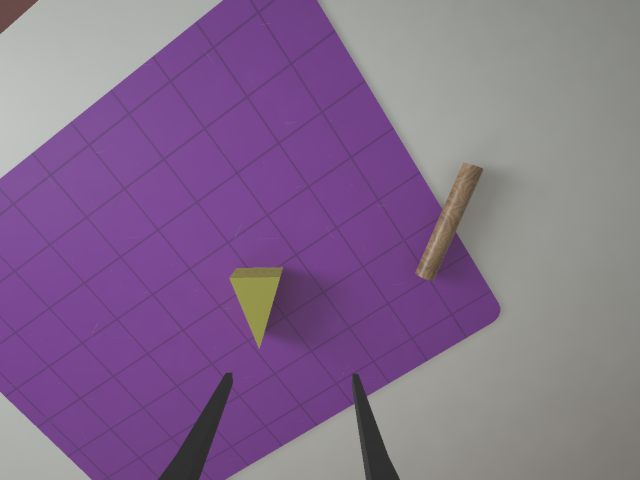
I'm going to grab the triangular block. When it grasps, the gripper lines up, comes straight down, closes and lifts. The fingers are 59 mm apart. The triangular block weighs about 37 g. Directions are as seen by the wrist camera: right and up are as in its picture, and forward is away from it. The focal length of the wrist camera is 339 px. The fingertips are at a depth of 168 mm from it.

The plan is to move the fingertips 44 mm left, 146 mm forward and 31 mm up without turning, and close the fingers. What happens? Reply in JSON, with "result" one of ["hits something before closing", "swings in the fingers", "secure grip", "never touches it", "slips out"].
{"result": "secure grip"}
